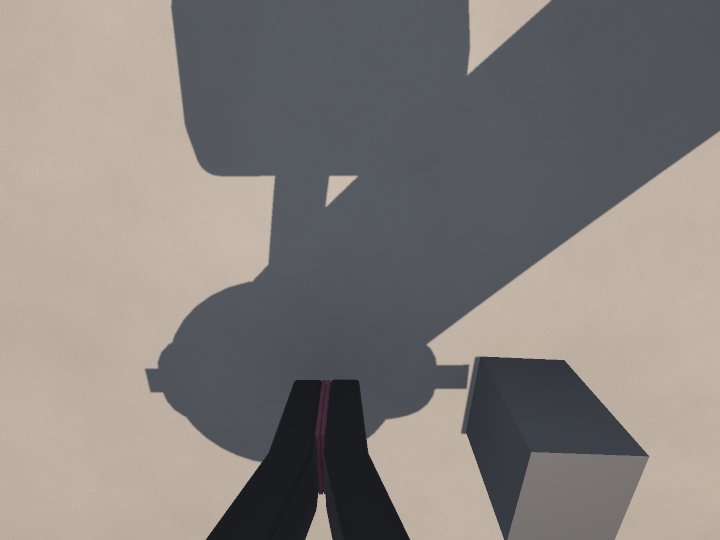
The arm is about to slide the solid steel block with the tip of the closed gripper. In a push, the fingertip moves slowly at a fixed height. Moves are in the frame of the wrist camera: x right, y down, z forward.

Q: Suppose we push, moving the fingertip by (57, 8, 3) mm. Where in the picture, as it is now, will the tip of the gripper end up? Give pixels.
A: (508, 428)

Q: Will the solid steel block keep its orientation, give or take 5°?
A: Yes

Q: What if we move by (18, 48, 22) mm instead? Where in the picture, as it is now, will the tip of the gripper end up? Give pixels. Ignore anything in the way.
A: (381, 515)
